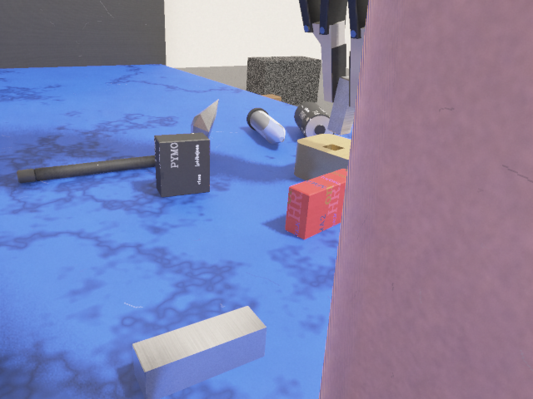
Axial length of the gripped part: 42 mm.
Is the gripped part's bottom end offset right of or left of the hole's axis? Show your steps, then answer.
Lower end at (338, 131), hole at (333, 147)
Gap along the axis ≈ 15.0 mm
Pushed straight in, it lands at (336, 150)
Its miss has a component of 3.0 px right
Scale that way ≈ 1.26 px/mm
Offset = 3.0 / 1.26 = 2.4 mm
Answer: right
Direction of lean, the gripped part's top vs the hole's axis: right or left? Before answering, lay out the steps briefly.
Lower end at (338, 131)
30 mm back along its center line: (348, 94)
If it were straight, that would be at (343, 92)
The difference has a component of 4.3 px right
At about 1.35 px/mm, that's 4.3 / 1.35 = 3.2 mm
Its top leans asin(3.2 / 30) = 6° that way, so its lower end points left
Answer: right
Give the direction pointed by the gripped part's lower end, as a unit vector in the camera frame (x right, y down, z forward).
[-0.15, 0.86, 0.48]
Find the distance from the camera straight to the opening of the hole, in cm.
35.8 cm
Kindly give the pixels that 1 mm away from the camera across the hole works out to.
0.4
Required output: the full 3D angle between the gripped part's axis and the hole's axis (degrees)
7°
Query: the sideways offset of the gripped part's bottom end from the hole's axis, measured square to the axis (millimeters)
7.0 mm
